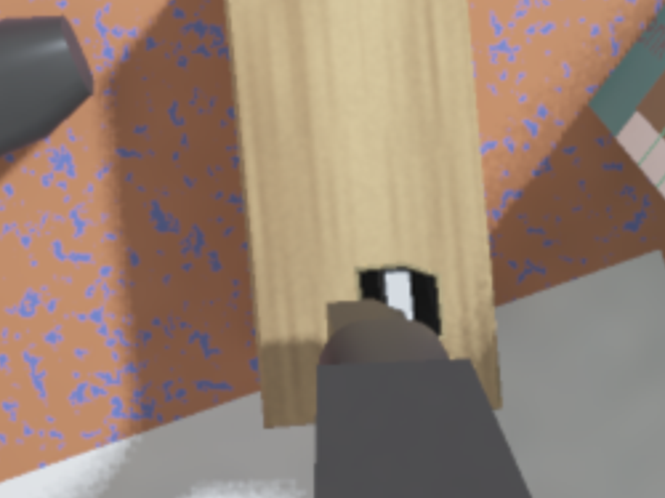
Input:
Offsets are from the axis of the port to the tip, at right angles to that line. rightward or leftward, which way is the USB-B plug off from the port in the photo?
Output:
leftward

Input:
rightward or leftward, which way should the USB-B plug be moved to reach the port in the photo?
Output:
rightward
